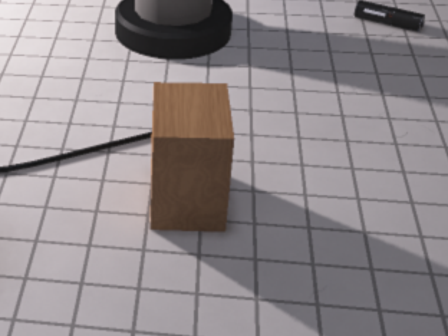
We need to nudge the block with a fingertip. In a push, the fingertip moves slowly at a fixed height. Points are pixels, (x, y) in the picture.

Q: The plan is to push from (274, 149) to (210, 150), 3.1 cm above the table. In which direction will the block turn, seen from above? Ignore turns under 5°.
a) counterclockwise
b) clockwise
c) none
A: a
